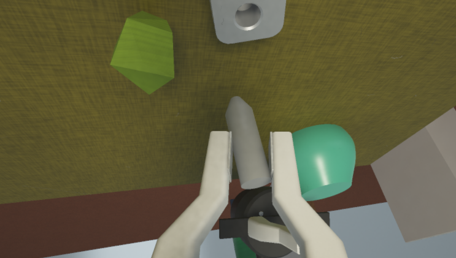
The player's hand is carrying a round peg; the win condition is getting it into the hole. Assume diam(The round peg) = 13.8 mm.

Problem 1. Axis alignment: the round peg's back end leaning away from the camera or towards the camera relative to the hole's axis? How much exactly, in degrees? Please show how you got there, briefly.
If it were straight, the round peg would be seen about 53° from end-on
It's seen about 54° from end-on
Its back end leans 54 - 53 = 1° away from the camera, so its tip points towards the camera
Answer: away, 1°
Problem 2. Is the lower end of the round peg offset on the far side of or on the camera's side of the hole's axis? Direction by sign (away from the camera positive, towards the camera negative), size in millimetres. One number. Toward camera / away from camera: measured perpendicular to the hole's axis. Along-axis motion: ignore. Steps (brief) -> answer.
Tip at (235, 99), hole at (248, 17)
Gap along the axis ≈ 40.9 mm
Pushed straight in, it lands at (223, 43)
Its miss has a component of 18.3 px away from the camera
Scale that way ≈ 1.51 px/mm
Offset = 18.3 / 1.51 = 12.1 mm
Answer: 12.1
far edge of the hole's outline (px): (250, 28)
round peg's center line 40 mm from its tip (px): (253, 171)
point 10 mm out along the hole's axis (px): (252, 29)
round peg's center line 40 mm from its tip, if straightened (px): (251, 171)
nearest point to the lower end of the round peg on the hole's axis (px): (265, 74)
